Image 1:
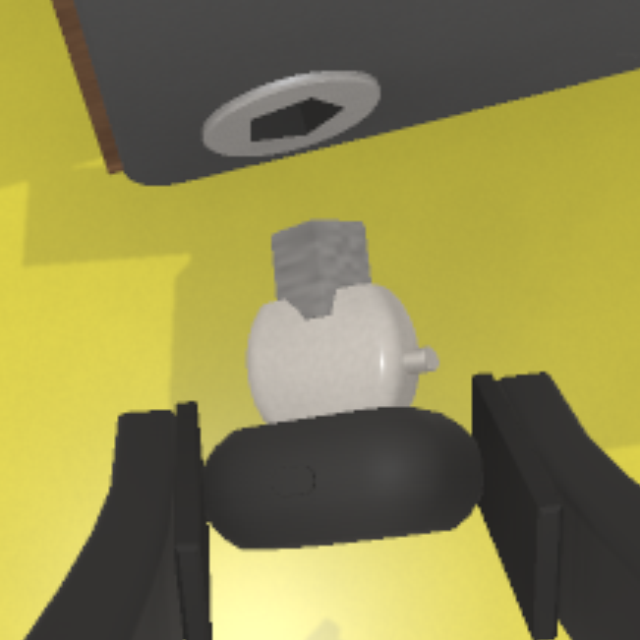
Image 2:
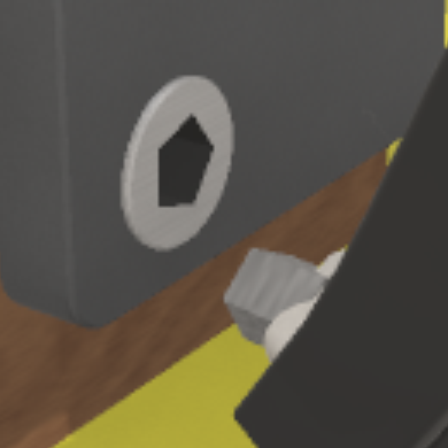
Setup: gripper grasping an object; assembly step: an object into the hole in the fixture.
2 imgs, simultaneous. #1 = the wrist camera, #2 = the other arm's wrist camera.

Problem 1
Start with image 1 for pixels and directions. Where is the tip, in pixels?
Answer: [318, 231]
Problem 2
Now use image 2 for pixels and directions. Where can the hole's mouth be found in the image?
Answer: [183, 164]
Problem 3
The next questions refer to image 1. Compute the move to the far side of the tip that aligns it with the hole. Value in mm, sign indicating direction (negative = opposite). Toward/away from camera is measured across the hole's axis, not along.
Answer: -13.7
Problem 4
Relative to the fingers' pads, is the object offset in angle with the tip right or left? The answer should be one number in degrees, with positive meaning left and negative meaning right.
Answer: 0.0
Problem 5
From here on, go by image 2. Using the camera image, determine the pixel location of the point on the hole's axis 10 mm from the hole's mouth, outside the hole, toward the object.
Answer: [256, 184]
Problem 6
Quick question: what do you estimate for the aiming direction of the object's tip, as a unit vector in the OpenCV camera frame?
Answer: [-0.68, -0.26, 0.68]
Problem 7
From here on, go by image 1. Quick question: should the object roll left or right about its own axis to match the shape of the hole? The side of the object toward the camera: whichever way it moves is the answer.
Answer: right
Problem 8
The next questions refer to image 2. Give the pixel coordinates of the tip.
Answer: [256, 288]
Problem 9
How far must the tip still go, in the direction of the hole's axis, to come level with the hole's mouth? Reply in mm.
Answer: 9.2 mm
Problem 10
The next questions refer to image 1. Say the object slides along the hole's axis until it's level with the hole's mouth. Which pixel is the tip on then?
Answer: [298, 159]
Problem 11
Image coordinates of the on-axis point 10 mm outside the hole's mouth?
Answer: [317, 205]
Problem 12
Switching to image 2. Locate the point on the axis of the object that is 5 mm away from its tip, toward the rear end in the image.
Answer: [288, 303]
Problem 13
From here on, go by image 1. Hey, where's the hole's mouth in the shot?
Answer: [293, 120]
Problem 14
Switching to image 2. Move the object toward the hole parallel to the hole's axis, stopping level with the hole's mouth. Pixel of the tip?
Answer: [190, 268]
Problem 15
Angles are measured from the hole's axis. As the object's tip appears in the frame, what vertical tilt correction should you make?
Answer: Tip tilted down
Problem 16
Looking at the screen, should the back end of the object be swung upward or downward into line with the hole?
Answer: upward
